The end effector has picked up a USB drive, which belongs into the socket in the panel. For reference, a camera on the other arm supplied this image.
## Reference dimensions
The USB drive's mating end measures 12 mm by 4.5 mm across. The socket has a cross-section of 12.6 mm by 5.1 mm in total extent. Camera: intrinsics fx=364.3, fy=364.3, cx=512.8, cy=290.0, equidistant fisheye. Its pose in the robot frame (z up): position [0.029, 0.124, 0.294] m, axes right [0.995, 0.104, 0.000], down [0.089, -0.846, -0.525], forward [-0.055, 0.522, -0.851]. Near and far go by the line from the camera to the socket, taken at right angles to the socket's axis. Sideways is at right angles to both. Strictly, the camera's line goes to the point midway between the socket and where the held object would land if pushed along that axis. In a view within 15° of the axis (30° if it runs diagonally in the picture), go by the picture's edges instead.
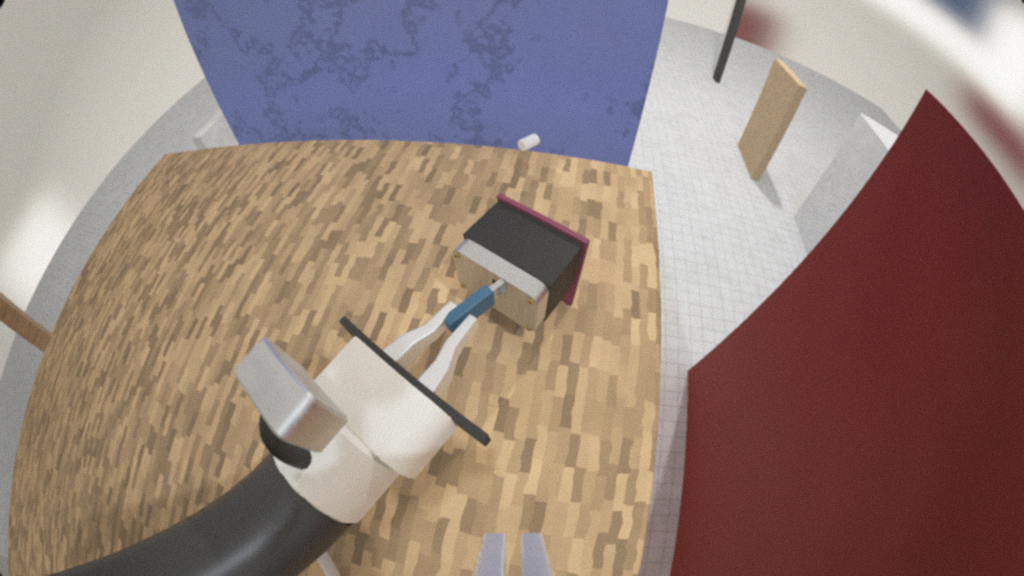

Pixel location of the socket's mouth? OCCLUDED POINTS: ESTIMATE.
(495, 284)
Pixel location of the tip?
(503, 284)
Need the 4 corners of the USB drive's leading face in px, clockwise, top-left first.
(500, 278), (505, 281), (505, 291), (501, 287)
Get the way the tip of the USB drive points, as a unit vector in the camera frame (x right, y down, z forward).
[0.74, -0.57, 0.36]
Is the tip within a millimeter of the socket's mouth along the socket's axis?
Yes
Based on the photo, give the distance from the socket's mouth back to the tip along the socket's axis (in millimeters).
1 mm
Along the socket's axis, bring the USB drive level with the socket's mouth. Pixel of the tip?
(503, 284)
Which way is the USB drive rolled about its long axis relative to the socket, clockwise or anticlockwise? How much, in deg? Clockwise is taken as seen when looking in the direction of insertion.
Unclear from this view: somewhere between 3 degrees clockwise and 26 degrees anticlockwise. A closer look or another angle would help.
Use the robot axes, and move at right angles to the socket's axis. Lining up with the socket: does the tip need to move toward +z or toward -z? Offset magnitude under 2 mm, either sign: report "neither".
-z
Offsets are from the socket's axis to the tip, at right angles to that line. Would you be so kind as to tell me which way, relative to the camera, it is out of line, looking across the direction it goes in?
Toward the camera
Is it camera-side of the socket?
Yes.
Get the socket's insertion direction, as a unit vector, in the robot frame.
[0.50, 0.86, 0.00]
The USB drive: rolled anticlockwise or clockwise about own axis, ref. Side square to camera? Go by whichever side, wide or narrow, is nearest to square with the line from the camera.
Anticlockwise
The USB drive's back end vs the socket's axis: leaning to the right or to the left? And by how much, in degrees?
Left, 11 degrees
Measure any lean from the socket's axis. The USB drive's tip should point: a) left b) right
a
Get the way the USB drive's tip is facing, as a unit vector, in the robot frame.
[0.66, 0.75, 0.00]
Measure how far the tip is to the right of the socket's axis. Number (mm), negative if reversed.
4
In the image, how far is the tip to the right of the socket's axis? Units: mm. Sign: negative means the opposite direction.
4
